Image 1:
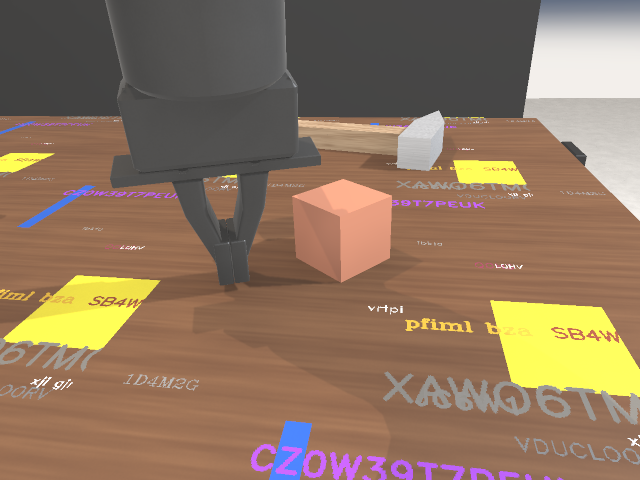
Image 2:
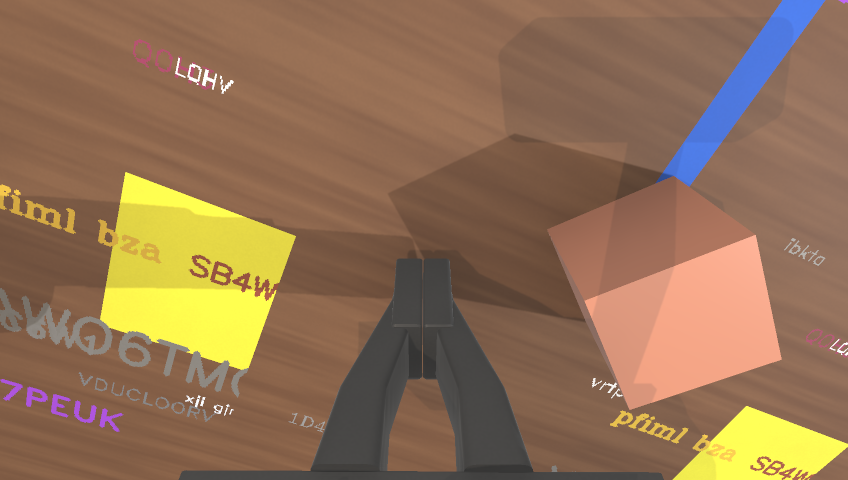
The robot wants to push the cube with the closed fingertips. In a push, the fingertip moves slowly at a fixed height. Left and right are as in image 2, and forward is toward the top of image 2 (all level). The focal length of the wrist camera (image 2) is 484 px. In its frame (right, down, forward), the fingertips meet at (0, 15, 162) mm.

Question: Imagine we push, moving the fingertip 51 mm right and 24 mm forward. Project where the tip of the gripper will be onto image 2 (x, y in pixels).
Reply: (586, 219)

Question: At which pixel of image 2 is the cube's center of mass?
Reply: (652, 288)

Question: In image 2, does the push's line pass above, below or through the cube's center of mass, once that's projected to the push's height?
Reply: Above it

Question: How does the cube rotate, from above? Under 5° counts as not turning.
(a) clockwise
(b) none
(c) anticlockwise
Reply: a
